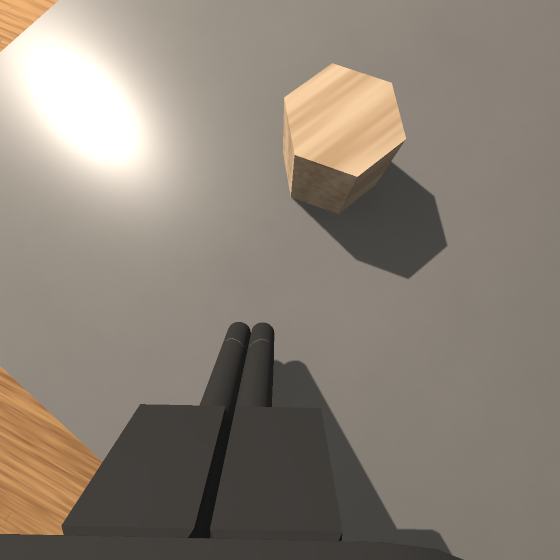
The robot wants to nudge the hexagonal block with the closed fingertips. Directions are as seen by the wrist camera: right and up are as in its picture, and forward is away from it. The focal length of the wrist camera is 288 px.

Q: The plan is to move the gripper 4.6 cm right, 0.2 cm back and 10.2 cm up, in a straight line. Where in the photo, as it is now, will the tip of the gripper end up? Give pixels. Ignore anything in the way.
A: [377, 63]

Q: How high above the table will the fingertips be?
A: 3.0 cm

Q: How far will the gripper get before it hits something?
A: About 5.7 cm
